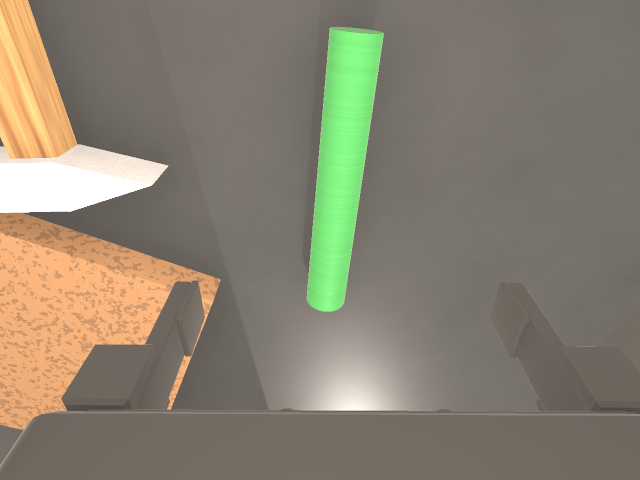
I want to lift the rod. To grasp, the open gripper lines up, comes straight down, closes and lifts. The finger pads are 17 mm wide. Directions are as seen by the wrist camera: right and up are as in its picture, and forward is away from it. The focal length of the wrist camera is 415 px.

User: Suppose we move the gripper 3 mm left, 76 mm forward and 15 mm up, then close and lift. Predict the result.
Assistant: It slips out of the fingers as they lift.

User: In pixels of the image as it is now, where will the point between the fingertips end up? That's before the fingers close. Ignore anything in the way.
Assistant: (332, 252)

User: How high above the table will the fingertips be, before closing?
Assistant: 18 mm

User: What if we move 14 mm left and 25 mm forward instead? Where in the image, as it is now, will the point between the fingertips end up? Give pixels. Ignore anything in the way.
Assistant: (311, 290)

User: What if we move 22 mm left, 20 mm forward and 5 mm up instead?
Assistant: (289, 279)

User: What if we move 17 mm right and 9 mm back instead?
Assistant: (402, 304)

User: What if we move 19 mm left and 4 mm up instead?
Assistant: (293, 288)
